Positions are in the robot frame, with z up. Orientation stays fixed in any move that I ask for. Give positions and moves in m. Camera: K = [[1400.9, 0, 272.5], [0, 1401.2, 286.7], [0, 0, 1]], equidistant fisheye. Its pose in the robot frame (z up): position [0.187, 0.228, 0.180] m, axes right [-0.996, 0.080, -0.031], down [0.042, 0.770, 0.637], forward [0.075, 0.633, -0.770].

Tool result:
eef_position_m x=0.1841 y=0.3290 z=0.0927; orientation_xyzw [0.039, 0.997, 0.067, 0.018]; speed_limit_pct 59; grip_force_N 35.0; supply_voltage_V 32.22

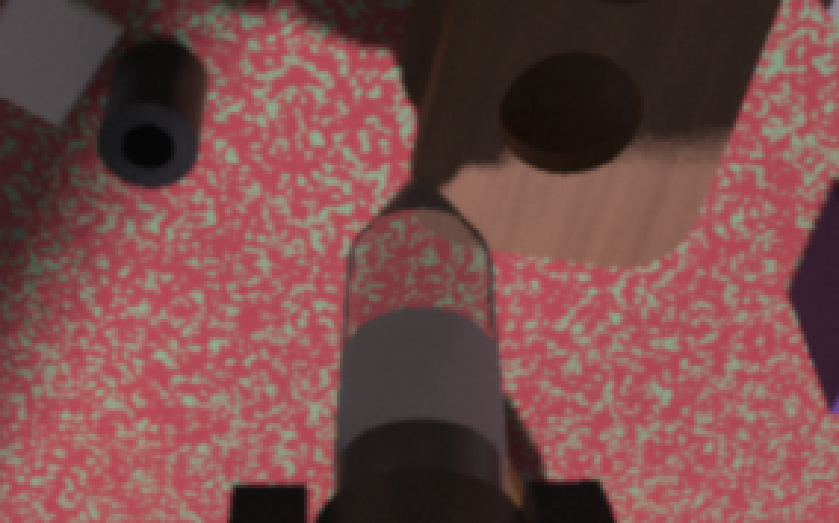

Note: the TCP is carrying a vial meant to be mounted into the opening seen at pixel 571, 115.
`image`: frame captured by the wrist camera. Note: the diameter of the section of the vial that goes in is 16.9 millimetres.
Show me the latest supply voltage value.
32.22 V
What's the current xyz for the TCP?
x=0.1841 y=0.3290 z=0.0927
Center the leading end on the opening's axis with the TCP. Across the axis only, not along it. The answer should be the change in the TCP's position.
x=-0.0196 y=-0.0057 z=0.0000
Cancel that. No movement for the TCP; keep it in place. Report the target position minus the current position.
x=0.0000 y=0.0000 z=0.0000
